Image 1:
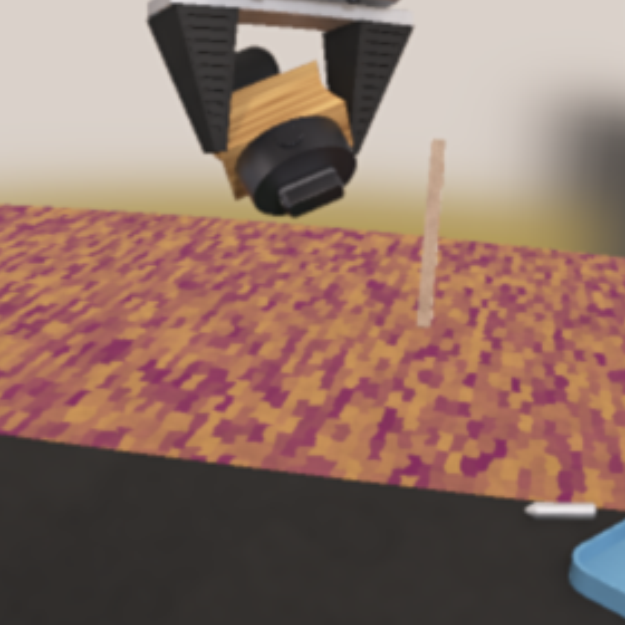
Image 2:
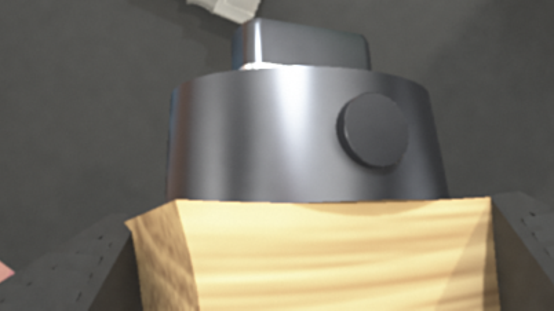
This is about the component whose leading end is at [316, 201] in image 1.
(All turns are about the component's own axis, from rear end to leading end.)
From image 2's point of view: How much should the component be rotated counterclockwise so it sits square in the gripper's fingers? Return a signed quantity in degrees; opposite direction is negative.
+30
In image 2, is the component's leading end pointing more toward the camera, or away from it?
Away
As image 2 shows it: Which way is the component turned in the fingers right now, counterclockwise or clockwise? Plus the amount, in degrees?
30° clockwise
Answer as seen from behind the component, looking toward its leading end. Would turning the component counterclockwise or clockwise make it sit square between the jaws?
Counterclockwise
